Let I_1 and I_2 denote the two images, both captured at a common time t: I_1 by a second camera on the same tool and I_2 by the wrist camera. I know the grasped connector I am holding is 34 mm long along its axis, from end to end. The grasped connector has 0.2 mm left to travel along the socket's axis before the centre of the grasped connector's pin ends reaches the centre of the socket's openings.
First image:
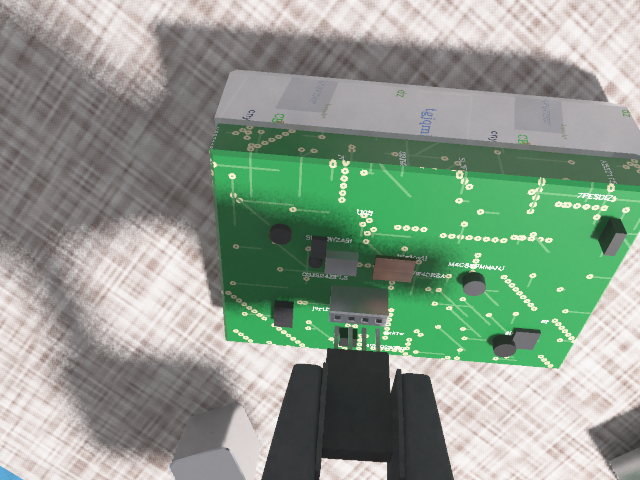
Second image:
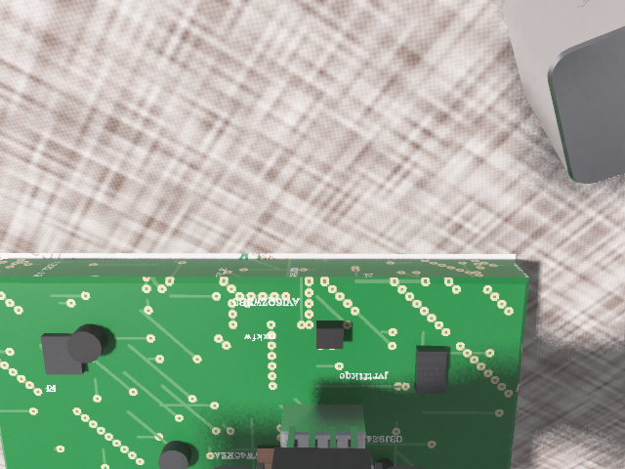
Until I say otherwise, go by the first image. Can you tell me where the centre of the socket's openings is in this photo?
[358, 319]
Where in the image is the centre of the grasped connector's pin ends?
[357, 328]
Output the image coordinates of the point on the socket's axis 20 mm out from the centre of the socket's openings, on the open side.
[356, 388]
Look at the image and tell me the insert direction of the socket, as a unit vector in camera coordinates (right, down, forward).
[0.05, -0.69, 0.72]
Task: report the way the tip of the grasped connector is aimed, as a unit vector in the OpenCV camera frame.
[0.04, -0.69, 0.72]
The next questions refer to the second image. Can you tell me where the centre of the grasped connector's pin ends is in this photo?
[322, 428]
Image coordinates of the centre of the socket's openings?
[322, 444]
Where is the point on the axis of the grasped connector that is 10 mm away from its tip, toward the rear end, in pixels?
[321, 466]
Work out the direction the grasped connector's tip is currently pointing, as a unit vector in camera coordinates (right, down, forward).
[0.02, -0.27, 0.96]
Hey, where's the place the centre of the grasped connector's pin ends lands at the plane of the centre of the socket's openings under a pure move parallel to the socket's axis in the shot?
[322, 428]
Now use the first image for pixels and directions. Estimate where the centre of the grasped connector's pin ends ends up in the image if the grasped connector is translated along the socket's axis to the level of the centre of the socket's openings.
[357, 327]
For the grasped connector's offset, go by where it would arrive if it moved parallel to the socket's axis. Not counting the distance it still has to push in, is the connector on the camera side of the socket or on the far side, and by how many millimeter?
On the far side, 3.2 mm.
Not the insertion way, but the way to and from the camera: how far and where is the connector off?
3.2 mm too far from the camera
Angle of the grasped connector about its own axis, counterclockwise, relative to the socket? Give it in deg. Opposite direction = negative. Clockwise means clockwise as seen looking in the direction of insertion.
0.0
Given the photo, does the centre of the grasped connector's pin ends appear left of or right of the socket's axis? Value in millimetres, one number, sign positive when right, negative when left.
-0.3
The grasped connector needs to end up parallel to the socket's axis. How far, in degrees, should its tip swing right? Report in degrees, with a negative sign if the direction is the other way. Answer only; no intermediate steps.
+0.9
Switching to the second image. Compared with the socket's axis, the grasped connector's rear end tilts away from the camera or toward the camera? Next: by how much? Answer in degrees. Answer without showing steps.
0.0 degrees
